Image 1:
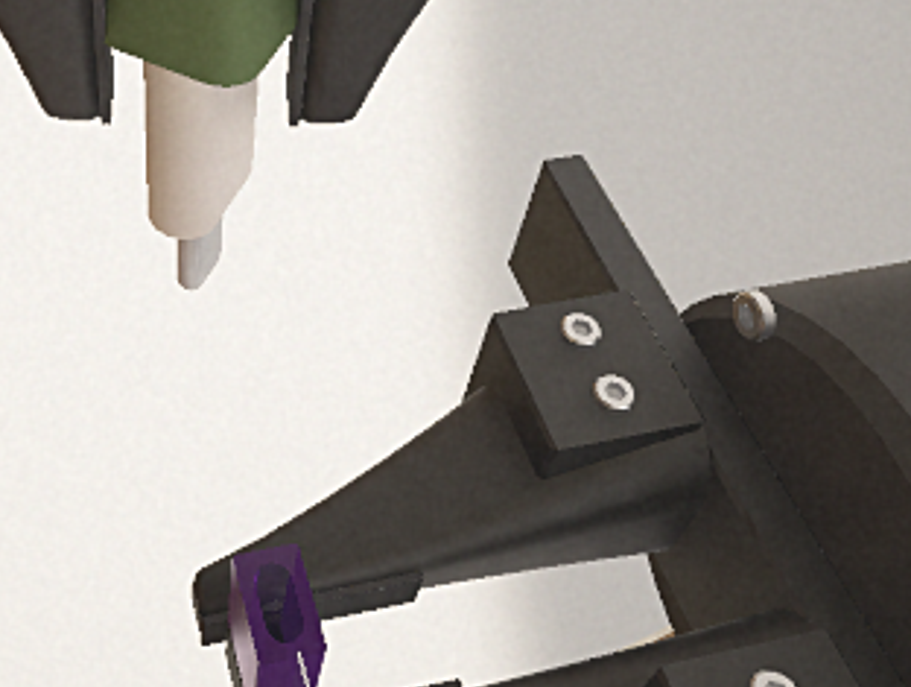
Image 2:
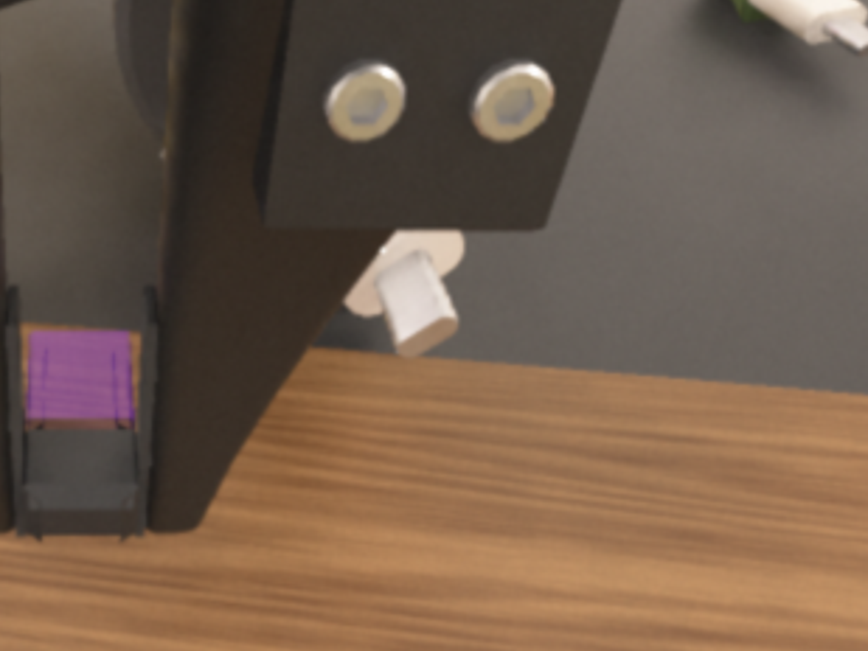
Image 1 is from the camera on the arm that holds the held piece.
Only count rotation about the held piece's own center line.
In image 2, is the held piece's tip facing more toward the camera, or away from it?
Toward
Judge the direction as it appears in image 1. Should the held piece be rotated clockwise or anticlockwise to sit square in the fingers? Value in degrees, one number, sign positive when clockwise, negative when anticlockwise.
-28
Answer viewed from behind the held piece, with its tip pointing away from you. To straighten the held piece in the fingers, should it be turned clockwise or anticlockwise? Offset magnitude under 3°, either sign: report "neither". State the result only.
Anticlockwise
